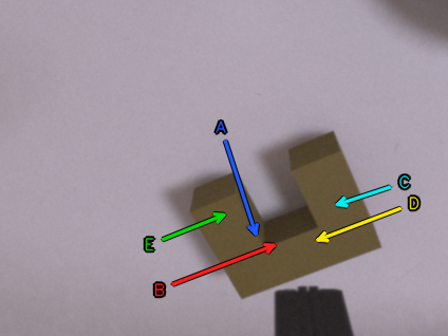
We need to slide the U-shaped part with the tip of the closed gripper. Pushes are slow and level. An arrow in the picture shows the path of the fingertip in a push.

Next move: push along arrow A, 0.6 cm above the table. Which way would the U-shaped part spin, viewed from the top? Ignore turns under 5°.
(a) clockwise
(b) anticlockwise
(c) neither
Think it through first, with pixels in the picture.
The push goes from [225, 141] to [255, 233].
In the picture, it goes mostly down.
The center of mass is at [288, 222]. Projected to the push's height, it's at [288, 215].
The push's line passes left of the center of mass.
Pushing down, left of the center of mass, turns it counterclockwise.
Answer: b
